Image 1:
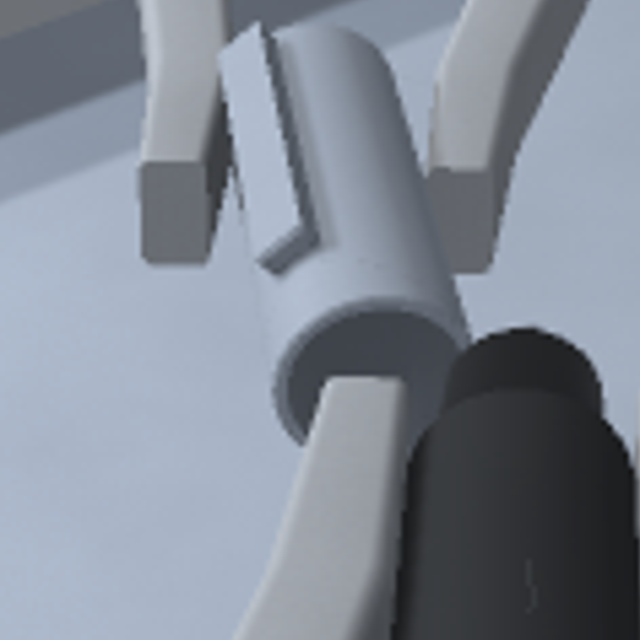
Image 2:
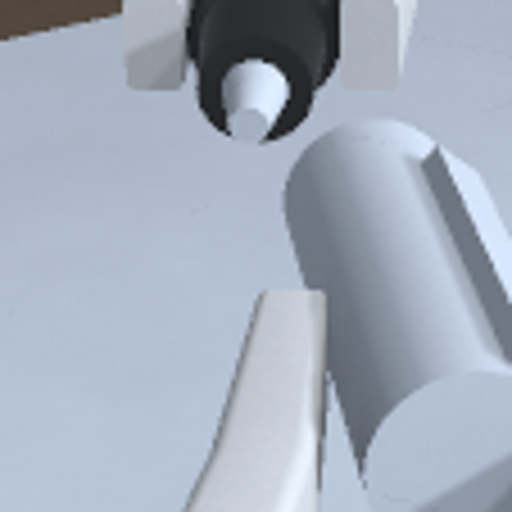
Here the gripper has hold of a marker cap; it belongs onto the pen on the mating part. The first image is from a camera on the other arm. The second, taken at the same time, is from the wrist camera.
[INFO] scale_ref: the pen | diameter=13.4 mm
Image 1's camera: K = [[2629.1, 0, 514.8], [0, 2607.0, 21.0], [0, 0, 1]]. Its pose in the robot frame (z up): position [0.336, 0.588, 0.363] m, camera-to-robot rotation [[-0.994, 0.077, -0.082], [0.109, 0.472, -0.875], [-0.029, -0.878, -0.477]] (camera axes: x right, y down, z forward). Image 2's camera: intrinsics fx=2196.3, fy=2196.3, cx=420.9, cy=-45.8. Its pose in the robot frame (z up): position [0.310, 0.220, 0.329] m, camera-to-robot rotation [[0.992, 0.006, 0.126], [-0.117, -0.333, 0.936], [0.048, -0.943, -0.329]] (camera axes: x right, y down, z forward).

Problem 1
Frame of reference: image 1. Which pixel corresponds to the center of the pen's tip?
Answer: (524, 343)
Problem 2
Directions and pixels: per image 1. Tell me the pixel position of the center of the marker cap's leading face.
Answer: (377, 384)
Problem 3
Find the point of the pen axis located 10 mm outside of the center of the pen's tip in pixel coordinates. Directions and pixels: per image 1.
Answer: (526, 280)
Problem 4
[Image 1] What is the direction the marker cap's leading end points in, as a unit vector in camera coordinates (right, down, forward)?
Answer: [0.18, 0.46, -0.87]
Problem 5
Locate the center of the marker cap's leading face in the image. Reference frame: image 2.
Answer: (368, 196)
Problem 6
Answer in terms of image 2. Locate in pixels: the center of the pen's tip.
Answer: (248, 125)
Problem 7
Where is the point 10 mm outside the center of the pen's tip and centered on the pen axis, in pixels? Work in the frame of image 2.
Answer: (240, 175)
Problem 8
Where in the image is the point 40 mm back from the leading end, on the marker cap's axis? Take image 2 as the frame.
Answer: (449, 412)
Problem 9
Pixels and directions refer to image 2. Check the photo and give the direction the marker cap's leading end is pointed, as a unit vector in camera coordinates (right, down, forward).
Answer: [-0.19, -0.34, 0.92]
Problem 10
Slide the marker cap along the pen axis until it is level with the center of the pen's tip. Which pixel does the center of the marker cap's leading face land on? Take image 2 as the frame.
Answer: (369, 180)
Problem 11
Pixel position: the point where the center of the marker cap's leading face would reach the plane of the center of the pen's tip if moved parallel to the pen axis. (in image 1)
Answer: (374, 405)
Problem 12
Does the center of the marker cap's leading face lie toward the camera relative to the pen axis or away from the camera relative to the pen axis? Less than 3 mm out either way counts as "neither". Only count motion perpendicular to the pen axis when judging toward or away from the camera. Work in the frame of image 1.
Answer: away
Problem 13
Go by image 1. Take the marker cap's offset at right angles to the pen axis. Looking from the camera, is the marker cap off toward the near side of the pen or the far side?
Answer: Far side
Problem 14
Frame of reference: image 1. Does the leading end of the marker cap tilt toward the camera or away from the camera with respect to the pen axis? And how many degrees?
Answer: away, 3 deg
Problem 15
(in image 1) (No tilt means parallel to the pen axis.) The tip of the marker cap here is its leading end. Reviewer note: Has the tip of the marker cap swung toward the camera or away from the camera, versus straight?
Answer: The tip has swung 3° away from the camera.
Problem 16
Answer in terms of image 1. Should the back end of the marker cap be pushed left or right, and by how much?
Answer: Right, 12°
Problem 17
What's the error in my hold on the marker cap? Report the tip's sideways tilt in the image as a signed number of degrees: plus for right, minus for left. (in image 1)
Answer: 12°
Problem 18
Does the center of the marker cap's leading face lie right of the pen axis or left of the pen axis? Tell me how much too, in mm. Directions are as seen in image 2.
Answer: right, 12.5 mm
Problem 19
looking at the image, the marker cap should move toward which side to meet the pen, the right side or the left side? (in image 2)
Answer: the left side
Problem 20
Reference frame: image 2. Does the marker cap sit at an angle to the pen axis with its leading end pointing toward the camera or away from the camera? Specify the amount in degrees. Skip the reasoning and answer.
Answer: away, 5 deg
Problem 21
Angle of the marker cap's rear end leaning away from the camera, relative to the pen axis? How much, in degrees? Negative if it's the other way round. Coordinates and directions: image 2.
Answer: -5
